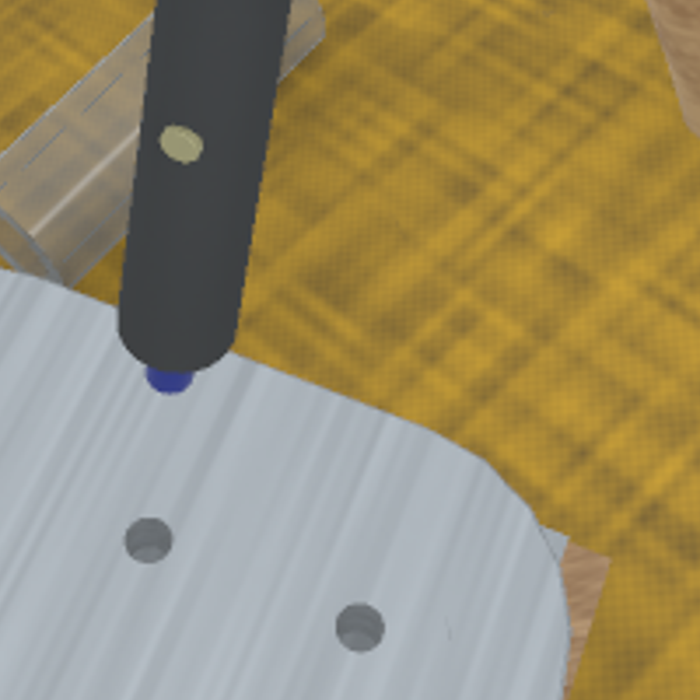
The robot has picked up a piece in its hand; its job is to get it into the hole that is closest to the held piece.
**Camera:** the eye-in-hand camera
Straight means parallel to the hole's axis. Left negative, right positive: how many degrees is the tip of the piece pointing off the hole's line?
-5°
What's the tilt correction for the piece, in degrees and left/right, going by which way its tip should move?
5° right
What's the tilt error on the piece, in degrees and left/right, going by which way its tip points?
5° left
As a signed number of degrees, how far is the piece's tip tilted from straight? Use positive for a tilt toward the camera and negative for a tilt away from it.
+5°
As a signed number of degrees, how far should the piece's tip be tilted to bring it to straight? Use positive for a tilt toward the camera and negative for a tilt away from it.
-5°
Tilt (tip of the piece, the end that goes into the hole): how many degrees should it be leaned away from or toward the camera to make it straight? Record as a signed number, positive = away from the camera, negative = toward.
5°
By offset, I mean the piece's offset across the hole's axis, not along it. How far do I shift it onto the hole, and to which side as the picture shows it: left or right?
2 mm to the left
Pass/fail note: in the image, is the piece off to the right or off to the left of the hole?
Off to the right
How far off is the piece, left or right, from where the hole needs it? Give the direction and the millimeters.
2 mm right
